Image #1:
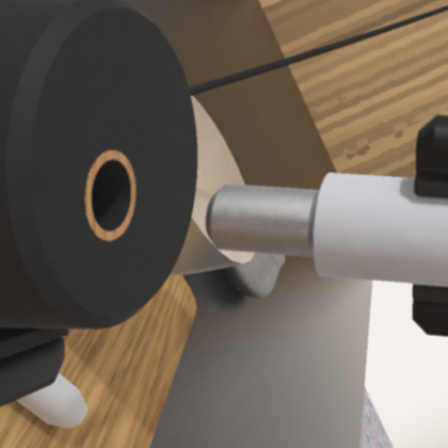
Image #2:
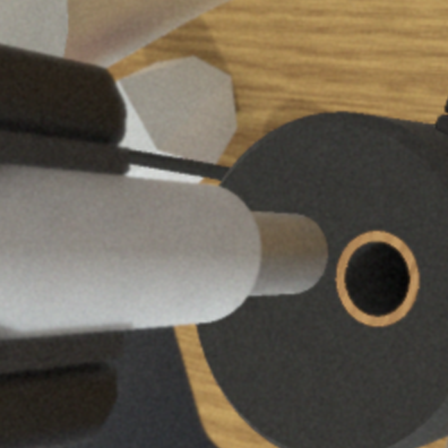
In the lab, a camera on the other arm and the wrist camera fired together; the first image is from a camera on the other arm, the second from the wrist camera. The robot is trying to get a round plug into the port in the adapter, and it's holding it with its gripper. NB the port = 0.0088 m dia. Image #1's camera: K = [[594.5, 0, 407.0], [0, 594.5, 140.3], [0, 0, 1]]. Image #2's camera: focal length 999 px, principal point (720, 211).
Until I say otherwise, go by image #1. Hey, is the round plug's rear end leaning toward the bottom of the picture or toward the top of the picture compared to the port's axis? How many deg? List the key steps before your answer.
Leading end at (215, 215)
20 mm back along its center line: (375, 227)
If it were straight, that would be at (376, 216)
The difference has a component of 10.7 px toward the bottom of the picture
At about 8.35 px/mm, that's 10.7 / 8.35 = 1.3 mm
Its rear end leans asin(1.3 / 20) = 4° that way, so its leading end points toward the top of the picture
So: Down, 4°
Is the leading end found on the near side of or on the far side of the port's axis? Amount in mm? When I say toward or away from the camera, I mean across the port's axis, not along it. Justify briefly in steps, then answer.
Image #1: leading end at (215, 215), port at (112, 195)
Image #2: leading end at (300, 253), port at (377, 278)
Let g be the gap along the axis, d the offset away from image #1's camera, and s the offset downward in image #1
s ≈ 2.5 mm
In image #1 it looks 11.5 mm out along the axis: 0.87 g + 0.5 d - 0.01 s = 11.5
In image #2 it looks -3.4 mm across the axis (down is positive): -0.6 d - 0.8 s = -3.4
Solving: g = 11.9 mm, d = 2.3 mm
So: Far side, 2.3 mm
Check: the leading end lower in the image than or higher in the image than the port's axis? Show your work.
Leading end at (215, 215), port at (112, 195)
Gap along the axis ≈ 12.0 mm
Pushed straight in, it lands at (121, 215)
Its miss has a component of 20.3 px toward the bottom of the picture
Scale that way ≈ 8.18 px/mm
Offset = 20.3 / 8.18 = 2.5 mm
So: Lower
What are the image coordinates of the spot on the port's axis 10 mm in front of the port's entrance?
(192, 195)
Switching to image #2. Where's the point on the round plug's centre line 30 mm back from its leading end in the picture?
(42, 251)
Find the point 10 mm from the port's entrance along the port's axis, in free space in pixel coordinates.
(319, 284)
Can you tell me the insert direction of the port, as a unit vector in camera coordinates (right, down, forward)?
[0.28, 0.00, 0.96]
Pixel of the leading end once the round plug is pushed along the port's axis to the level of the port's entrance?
(371, 249)
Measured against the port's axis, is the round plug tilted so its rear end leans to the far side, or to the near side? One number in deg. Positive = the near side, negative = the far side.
3
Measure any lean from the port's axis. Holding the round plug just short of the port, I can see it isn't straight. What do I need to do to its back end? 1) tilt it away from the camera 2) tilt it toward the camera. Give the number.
1
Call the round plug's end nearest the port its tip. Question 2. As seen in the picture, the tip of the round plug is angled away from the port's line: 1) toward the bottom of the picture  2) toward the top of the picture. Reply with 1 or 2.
1
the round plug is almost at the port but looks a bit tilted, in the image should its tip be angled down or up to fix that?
its tip should be angled up.
